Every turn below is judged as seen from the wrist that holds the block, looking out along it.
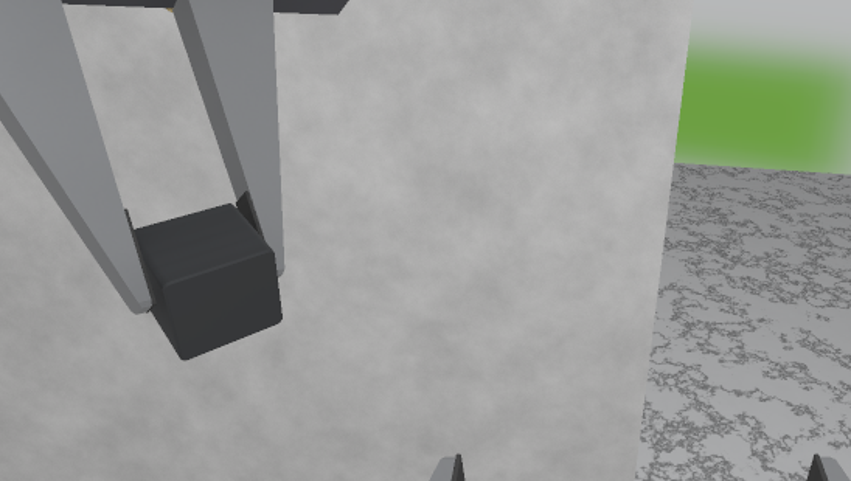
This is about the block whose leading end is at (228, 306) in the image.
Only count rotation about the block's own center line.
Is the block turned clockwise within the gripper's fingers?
Yes
